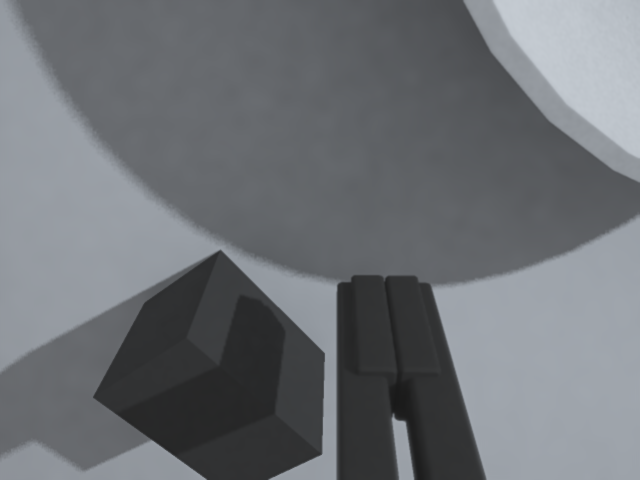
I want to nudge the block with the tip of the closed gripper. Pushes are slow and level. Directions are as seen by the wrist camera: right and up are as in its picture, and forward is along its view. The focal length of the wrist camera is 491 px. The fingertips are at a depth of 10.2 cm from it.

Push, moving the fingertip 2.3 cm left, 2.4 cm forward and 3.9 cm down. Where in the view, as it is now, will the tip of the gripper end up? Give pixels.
(281, 439)

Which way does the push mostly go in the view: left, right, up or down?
down

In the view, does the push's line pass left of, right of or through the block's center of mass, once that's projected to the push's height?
Right of it

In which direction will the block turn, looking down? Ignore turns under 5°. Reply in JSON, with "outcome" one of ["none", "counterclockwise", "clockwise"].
{"outcome": "clockwise"}

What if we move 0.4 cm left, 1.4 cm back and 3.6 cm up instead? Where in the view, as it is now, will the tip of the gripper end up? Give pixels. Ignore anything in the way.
(373, 108)
